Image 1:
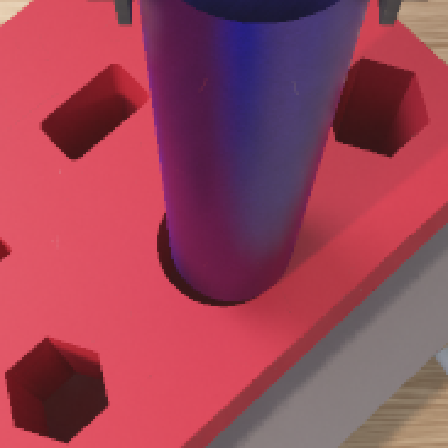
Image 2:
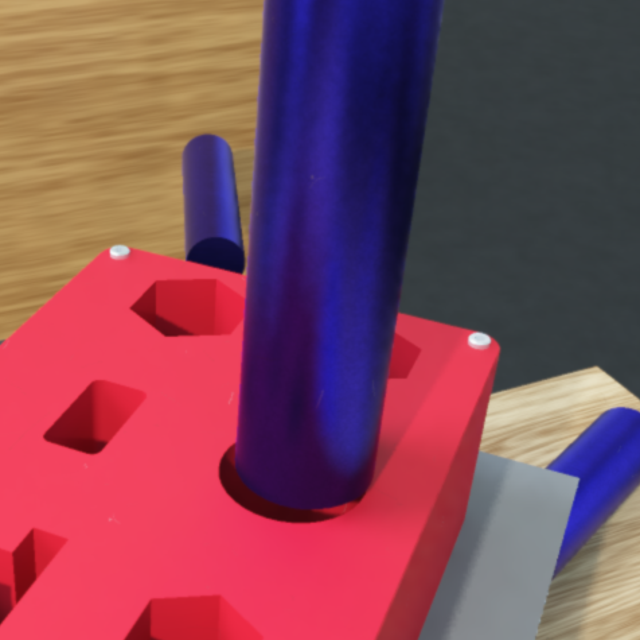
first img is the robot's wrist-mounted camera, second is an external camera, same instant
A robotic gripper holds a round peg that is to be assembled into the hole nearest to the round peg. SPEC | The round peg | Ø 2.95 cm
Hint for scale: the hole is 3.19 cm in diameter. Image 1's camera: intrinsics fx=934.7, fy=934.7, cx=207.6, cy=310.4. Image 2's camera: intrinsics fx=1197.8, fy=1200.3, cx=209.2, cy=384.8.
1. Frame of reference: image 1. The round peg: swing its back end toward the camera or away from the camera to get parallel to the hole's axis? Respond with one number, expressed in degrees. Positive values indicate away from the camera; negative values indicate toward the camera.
0.0

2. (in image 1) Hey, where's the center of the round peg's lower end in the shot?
(231, 241)

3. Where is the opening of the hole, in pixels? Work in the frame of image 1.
(222, 242)

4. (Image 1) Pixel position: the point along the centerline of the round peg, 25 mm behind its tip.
(234, 206)

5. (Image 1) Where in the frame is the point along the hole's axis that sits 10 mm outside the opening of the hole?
(222, 230)

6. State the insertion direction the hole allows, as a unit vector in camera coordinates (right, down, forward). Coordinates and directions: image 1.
[0.00, 0.23, 0.97]

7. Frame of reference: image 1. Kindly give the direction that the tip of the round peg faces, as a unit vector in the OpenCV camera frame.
[0.00, 0.23, 0.97]

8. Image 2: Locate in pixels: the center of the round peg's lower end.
(304, 463)

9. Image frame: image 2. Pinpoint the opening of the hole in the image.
(293, 473)

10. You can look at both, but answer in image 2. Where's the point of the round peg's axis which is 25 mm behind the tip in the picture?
(314, 365)

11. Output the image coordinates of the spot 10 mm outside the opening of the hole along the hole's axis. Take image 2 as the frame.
(296, 435)

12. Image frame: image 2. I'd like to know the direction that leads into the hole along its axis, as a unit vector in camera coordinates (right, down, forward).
[-0.04, 0.82, 0.57]

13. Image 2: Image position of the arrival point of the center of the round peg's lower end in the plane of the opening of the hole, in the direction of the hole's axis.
(303, 472)

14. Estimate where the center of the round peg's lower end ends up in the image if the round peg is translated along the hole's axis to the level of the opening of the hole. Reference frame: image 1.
(231, 244)

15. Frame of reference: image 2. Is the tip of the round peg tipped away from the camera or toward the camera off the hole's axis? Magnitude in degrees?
0.0 deg
